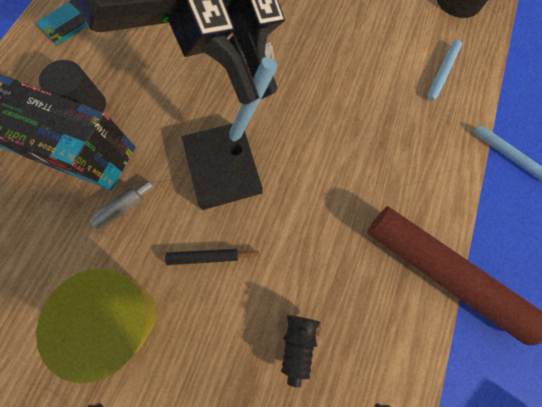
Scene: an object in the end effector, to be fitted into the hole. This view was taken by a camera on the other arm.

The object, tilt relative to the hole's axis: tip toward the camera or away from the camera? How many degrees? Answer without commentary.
toward, 4°
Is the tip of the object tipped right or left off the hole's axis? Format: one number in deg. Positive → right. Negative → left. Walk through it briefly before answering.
Tip at (233, 137)
50 mm back along its center line: (263, 76)
If it were straight, that would be at (223, 82)
The difference has a component of 41.4 px right
At about 2.21 px/mm, that's 41.4 / 2.21 = 18.7 mm
Its back end leans asin(18.7 / 50) = 22° that way, so its tip points left
So: -22
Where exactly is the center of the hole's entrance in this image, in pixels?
(235, 149)
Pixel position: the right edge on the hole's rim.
(242, 148)
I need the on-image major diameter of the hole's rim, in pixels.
13 px
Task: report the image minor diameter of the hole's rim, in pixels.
12 px
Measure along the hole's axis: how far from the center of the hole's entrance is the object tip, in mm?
15.7 mm
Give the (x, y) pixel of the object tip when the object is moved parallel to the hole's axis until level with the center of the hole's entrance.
(235, 149)
